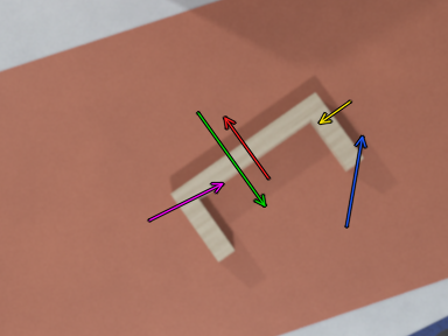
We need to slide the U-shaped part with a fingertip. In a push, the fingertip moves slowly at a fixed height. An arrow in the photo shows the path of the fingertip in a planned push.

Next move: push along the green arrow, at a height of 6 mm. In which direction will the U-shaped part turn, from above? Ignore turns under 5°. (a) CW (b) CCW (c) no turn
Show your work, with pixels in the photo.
The push goes from [198, 112] to [264, 205].
In the photo, it goes mostly down.
The center of mass is at [258, 165].
The push's line passes left of the center of mass.
Pushing down, left of the center of mass, turns it counterclockwise.
Answer: b
